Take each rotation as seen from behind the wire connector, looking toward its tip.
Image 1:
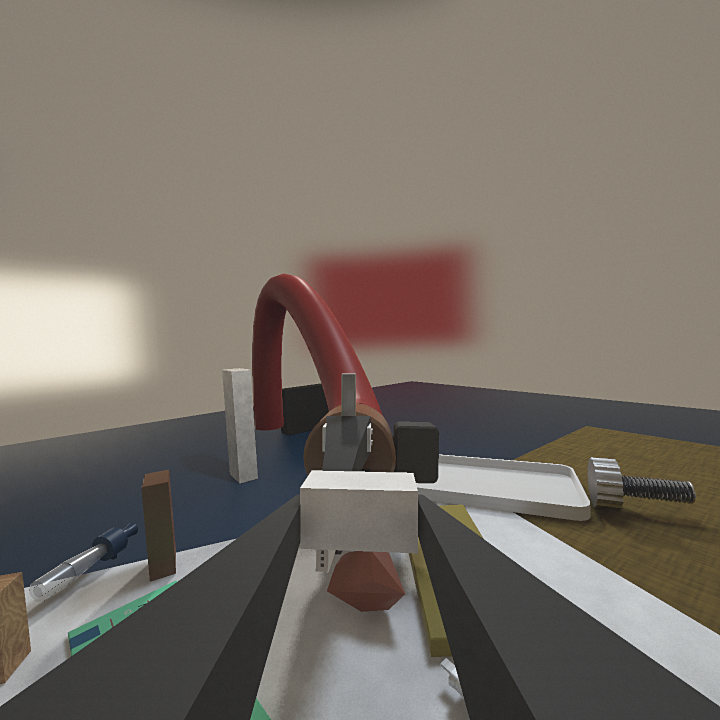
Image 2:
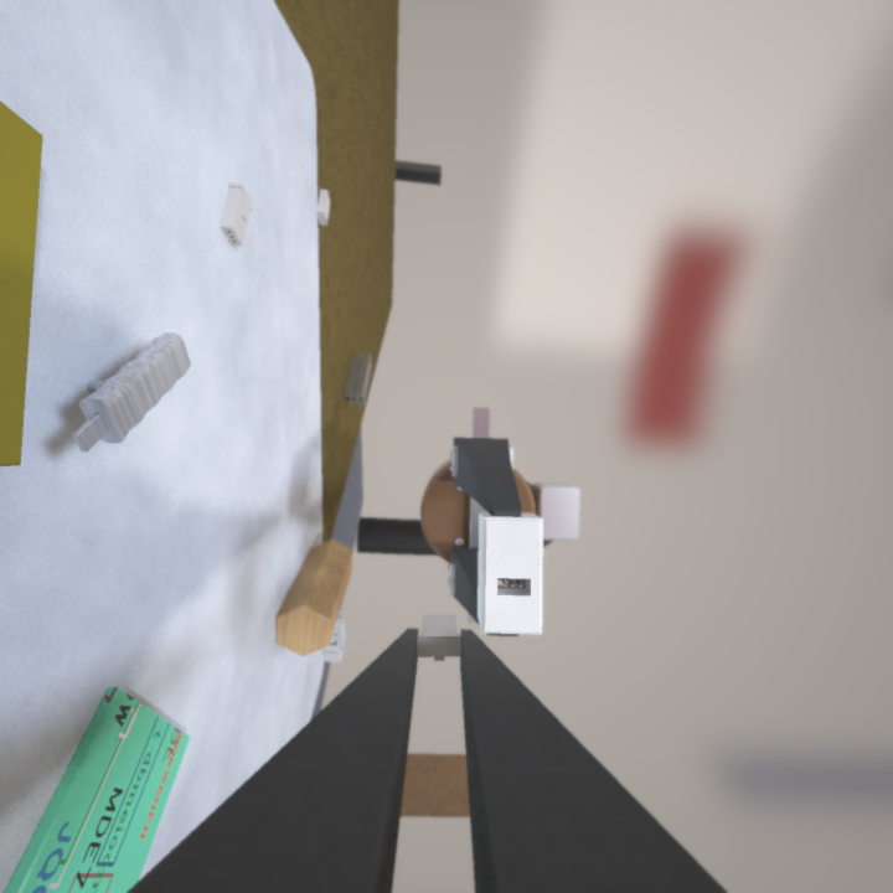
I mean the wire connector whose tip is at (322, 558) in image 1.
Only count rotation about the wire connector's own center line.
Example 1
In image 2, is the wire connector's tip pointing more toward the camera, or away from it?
away
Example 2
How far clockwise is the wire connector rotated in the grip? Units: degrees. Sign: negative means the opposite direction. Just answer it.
-1
